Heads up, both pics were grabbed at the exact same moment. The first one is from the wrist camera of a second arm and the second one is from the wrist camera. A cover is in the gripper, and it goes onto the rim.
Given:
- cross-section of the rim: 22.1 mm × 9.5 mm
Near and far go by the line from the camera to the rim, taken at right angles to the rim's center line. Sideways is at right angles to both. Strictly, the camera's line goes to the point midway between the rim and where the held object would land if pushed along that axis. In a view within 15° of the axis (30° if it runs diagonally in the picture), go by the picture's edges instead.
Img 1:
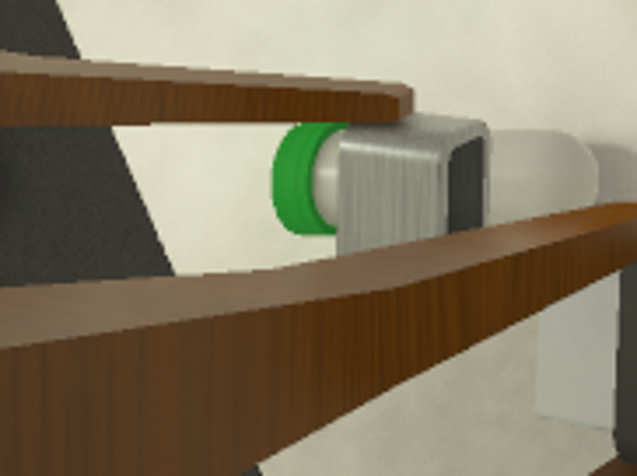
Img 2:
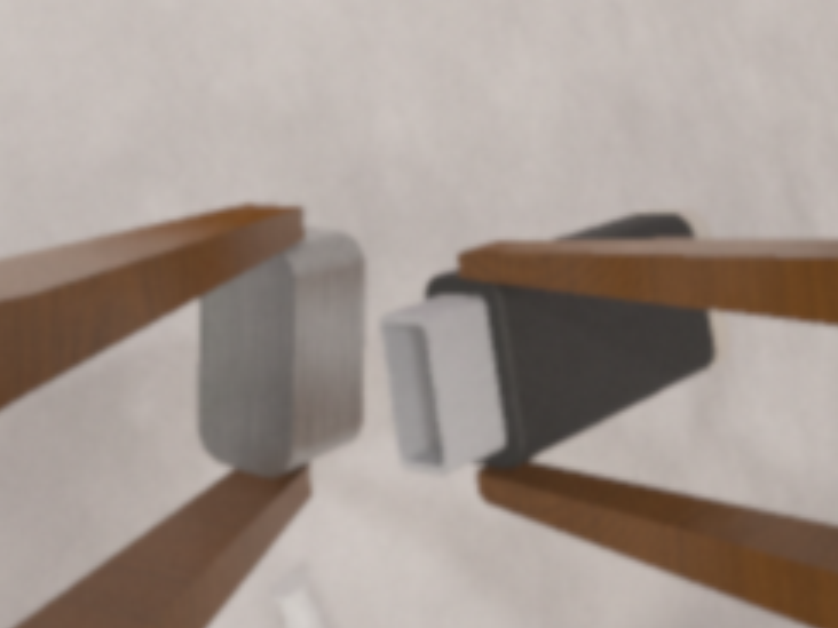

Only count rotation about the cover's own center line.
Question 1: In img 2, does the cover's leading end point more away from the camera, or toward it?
away
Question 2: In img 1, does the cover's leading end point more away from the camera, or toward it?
toward
